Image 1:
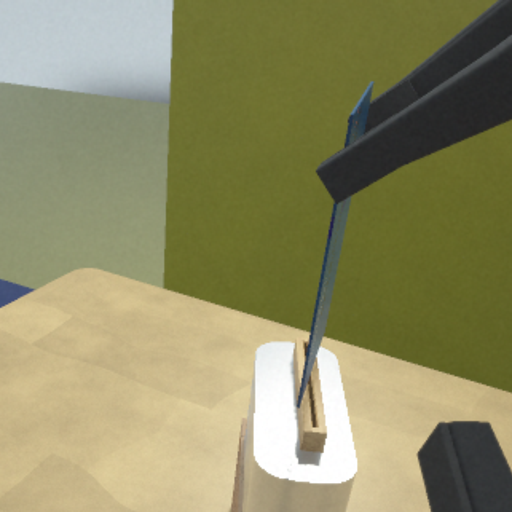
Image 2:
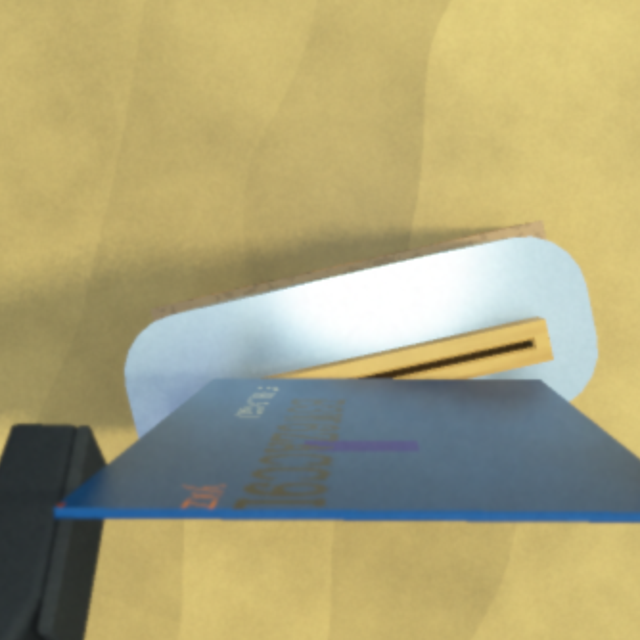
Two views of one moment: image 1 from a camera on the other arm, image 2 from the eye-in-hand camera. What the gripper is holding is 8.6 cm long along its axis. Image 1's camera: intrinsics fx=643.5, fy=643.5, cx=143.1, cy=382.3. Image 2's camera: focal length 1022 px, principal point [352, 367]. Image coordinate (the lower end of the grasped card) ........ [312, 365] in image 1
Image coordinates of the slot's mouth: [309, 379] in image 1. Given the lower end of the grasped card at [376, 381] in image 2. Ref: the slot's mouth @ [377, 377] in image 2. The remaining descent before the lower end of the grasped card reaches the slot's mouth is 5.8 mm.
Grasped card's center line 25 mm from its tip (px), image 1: [324, 299]
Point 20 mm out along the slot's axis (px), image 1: [319, 329]
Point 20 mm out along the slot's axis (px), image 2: [377, 393]
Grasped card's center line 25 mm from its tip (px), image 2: [377, 404]
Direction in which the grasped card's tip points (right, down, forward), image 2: [0.02, -0.12, 0.99]
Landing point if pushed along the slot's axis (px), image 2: [376, 377]
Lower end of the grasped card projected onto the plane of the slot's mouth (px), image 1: [309, 379]

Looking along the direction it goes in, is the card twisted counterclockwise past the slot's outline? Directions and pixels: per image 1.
No.

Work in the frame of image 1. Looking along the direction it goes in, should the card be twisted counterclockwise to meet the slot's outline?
Yes.

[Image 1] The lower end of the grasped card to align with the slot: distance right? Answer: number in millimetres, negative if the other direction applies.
0

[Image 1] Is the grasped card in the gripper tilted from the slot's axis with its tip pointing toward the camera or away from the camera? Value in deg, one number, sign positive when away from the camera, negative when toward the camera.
0
